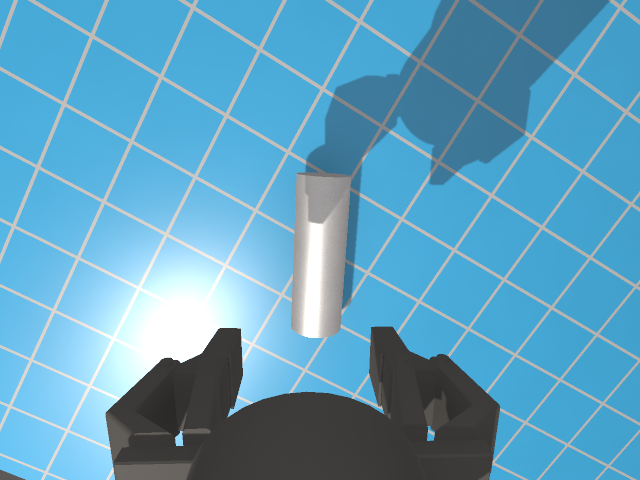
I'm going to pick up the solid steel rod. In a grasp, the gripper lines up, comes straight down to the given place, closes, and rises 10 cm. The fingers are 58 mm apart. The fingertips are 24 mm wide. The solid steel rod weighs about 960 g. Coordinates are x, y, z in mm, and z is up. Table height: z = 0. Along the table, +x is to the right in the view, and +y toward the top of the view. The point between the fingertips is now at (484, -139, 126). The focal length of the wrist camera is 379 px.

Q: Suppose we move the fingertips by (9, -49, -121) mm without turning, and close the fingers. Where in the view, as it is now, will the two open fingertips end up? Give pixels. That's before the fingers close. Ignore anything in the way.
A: (281, 327) and (354, 326)

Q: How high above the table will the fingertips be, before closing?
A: 5 mm

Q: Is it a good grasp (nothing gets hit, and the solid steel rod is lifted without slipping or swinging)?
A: No

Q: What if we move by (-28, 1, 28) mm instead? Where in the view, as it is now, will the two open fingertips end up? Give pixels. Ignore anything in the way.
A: (153, 391) and (307, 388)

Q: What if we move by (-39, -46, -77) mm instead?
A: (205, 354) and (292, 353)

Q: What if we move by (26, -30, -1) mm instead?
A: (301, 406) and (422, 404)

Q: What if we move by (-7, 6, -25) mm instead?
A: (235, 316) and (349, 315)

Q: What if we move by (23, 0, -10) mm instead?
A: (293, 340) and (413, 338)

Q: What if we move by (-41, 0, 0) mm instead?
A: (148, 353) and (278, 352)

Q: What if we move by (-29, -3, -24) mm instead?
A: (192, 333) and (305, 331)
